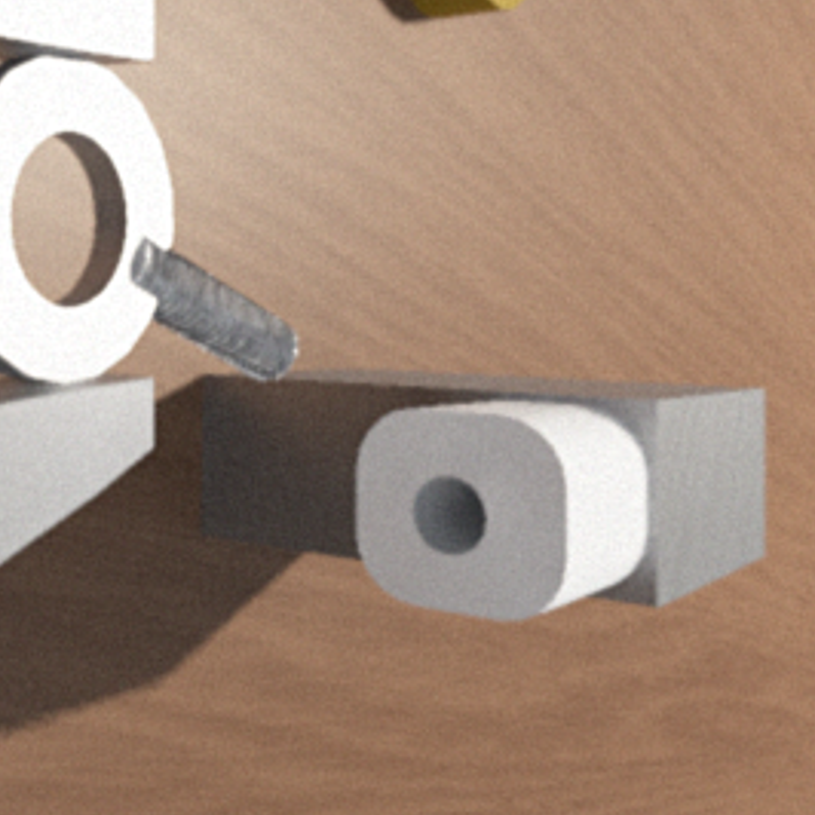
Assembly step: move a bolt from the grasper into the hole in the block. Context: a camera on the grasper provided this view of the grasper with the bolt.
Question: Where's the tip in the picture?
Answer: [270, 351]

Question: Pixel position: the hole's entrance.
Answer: [448, 515]

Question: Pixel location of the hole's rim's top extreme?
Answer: [442, 475]

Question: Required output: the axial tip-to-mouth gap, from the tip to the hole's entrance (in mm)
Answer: 5.2

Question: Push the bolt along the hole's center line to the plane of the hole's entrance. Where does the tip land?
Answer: [293, 350]

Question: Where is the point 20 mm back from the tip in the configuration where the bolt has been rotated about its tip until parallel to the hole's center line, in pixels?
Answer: [171, 352]

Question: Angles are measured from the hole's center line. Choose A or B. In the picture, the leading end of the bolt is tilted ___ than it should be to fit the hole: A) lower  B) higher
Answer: A

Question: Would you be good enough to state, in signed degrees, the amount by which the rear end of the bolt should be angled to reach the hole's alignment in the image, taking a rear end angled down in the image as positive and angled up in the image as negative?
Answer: +18°

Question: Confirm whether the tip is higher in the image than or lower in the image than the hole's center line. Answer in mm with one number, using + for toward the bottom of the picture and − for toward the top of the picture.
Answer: -21.1

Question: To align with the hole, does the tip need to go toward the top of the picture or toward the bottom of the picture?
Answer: down

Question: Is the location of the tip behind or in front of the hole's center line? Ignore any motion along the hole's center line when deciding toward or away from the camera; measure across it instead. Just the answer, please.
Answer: behind

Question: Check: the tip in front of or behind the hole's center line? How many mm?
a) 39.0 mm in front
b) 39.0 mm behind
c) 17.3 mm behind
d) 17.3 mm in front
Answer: c
